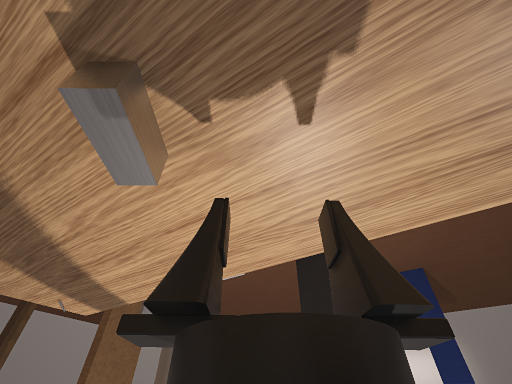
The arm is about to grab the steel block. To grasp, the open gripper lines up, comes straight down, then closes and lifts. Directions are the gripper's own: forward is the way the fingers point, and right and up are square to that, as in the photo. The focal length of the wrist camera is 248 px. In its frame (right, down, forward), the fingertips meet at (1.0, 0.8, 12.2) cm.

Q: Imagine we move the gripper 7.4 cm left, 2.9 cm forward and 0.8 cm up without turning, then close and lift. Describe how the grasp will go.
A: It's held firmly, and lifts cleanly.

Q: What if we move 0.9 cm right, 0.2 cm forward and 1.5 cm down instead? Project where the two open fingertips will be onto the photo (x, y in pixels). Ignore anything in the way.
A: (248, 223) and (331, 224)

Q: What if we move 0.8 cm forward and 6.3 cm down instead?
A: (235, 254) and (299, 255)

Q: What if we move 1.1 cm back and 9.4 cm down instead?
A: (235, 297) and (295, 298)

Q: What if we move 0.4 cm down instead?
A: (230, 213) and (319, 215)
